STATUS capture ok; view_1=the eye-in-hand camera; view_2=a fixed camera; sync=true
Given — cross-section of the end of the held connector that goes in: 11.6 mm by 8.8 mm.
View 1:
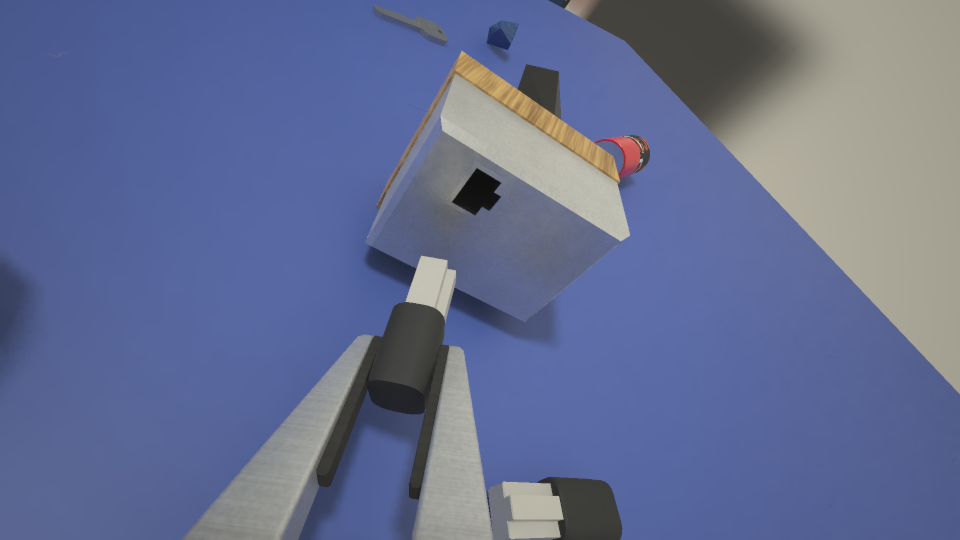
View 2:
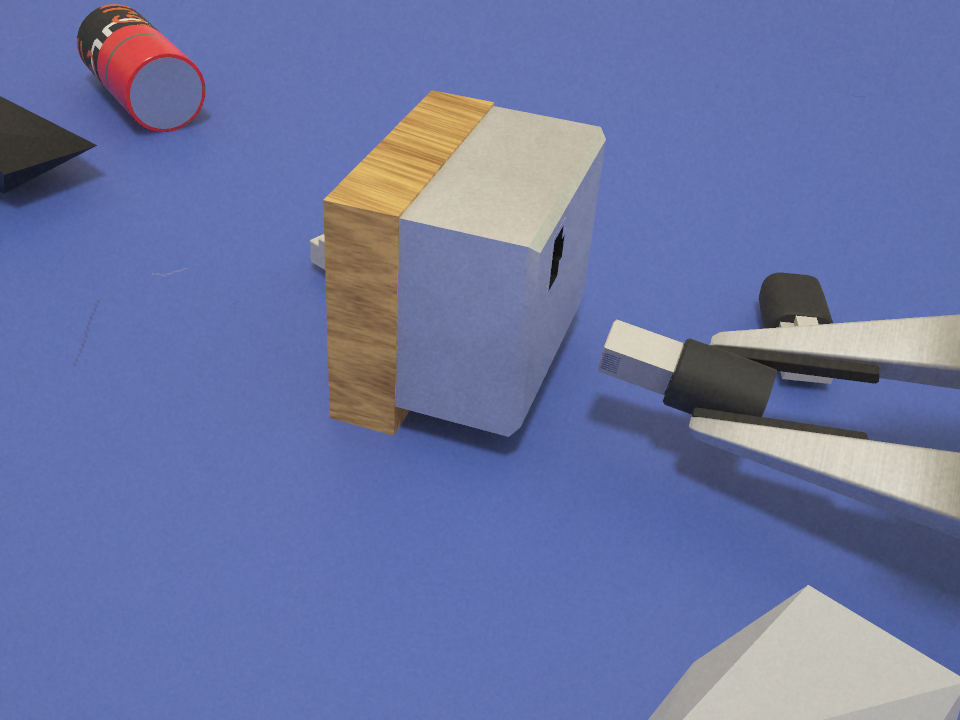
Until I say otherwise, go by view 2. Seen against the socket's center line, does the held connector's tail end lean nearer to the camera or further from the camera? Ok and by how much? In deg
Further, 4°
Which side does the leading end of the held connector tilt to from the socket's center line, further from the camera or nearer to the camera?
Nearer
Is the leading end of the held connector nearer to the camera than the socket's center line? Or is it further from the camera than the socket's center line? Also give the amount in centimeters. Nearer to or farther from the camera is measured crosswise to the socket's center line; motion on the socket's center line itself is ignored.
Further, 1.08 cm
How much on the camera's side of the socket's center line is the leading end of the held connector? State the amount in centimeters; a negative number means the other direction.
-1.08
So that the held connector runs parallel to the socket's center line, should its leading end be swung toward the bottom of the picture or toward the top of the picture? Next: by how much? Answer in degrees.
Down, 6°
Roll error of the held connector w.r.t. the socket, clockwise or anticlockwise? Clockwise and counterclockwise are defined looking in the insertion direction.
Anticlockwise
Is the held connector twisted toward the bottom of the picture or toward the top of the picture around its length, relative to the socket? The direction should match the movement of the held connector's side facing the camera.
Down
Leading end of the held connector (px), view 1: (434,272)
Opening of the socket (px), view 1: (475,192)
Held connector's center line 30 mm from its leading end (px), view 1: (401,381)
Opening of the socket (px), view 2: (555,258)
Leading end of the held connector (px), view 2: (605,346)
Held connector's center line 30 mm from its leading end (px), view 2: (744,396)
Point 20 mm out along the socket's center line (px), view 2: (653,280)
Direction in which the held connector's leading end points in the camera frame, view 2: [-0.93, -0.34, 0.16]
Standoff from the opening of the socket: 1.26 cm
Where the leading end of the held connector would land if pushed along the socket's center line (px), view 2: (547,332)
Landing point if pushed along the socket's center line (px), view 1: (442,240)
